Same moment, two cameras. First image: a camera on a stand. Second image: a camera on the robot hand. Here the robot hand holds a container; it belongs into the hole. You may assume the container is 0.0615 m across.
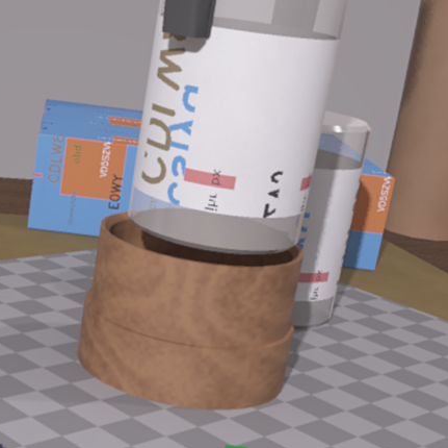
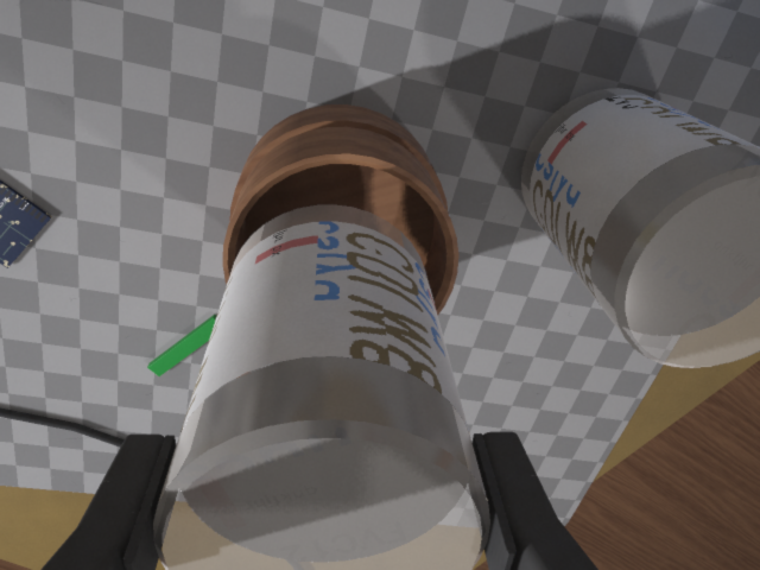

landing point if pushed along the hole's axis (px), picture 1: [209, 242]
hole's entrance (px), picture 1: [201, 236]
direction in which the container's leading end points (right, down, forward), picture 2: [-0.07, -0.52, 0.85]
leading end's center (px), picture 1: [211, 229]
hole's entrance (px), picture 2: [342, 268]

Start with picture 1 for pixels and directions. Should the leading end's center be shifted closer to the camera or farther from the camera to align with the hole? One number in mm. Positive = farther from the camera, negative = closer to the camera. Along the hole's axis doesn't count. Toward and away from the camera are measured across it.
6.4
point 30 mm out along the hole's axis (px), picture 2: [345, 321]
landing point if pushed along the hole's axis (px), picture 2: [329, 284]
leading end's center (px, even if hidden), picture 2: [330, 292]
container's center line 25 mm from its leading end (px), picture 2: [329, 339]

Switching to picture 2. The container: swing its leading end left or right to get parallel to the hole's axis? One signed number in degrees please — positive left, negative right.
1
